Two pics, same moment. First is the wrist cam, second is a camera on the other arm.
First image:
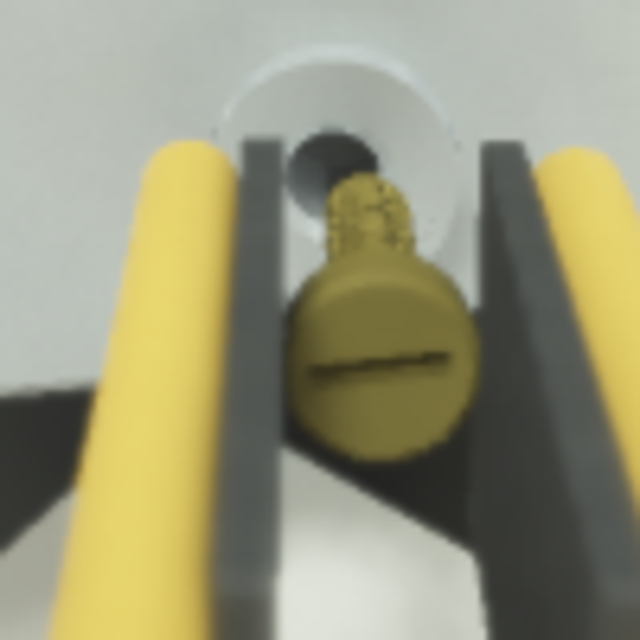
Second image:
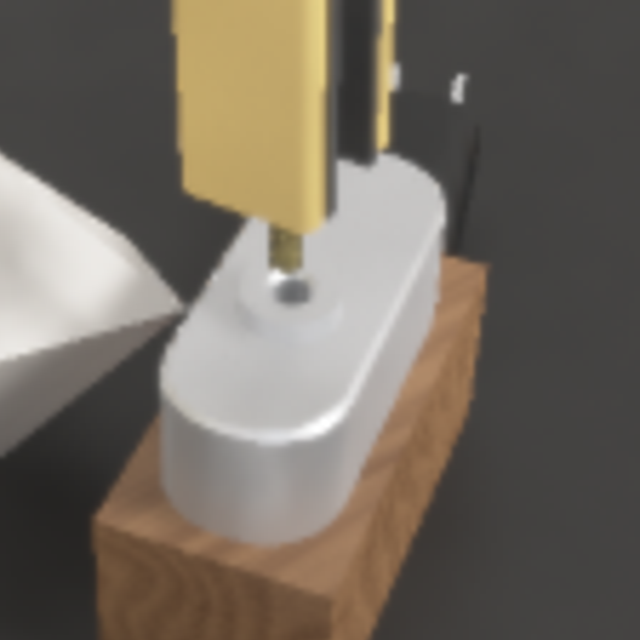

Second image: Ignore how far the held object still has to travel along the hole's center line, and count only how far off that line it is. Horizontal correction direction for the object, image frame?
right

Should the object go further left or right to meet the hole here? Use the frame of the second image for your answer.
right

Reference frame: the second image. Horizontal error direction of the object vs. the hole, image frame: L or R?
L

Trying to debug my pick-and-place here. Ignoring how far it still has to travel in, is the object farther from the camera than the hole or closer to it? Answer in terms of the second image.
Closer
